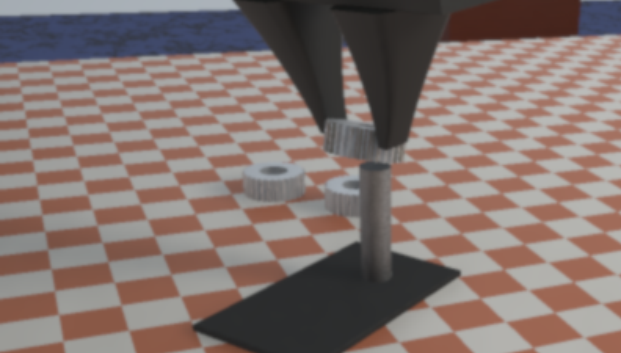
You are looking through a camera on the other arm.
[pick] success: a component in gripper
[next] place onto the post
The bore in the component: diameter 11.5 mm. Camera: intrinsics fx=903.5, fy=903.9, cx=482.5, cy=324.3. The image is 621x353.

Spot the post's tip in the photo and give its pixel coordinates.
(375, 166)

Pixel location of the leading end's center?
(363, 155)

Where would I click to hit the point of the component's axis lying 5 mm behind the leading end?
(365, 139)

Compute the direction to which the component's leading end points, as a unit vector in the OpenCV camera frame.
[-0.16, 0.95, 0.27]

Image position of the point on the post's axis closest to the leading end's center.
(375, 154)

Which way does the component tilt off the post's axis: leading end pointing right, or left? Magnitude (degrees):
left, 8°

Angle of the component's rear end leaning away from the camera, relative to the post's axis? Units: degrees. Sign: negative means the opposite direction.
11

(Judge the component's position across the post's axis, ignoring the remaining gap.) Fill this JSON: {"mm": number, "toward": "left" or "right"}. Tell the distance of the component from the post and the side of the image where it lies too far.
{"mm": 3.6, "toward": "left"}

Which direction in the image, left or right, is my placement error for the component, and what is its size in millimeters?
Left, 3.6 mm
